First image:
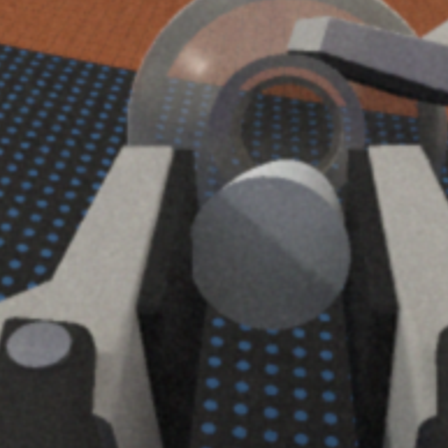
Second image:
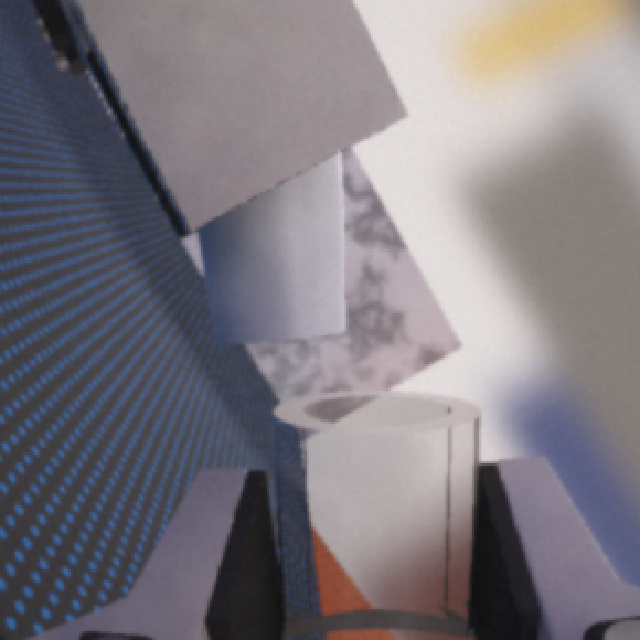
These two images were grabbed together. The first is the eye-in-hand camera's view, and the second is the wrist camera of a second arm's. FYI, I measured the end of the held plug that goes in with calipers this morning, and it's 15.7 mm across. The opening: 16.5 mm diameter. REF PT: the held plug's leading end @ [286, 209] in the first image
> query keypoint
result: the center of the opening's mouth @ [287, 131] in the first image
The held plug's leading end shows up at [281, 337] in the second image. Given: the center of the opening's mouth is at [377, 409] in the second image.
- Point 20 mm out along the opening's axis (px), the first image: [286, 132]
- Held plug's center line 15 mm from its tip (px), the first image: [276, 234]
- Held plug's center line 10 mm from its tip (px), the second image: [272, 243]
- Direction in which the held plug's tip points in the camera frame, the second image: [0.10, 1.00, -0.01]
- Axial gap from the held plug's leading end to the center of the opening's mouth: 8.4 mm
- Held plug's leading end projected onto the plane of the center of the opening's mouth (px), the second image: [282, 414]
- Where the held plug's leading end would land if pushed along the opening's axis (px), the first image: [286, 203]
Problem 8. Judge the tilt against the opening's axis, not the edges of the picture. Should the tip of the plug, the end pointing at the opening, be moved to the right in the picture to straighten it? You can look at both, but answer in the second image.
No
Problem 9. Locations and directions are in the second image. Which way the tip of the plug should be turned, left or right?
It should be turned to the left.
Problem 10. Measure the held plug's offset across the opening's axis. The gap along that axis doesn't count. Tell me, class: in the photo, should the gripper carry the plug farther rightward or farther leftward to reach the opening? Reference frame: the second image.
It should carry it farther rightward.
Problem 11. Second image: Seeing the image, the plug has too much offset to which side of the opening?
The left
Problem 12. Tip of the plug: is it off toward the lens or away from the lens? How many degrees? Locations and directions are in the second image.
Toward the lens, 3°
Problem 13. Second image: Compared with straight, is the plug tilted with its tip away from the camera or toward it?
It's tilted with its tip toward the camera.
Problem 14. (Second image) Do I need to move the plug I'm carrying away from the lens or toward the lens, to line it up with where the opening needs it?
I need to move it away from the lens.
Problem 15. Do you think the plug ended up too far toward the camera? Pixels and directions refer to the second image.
Yes
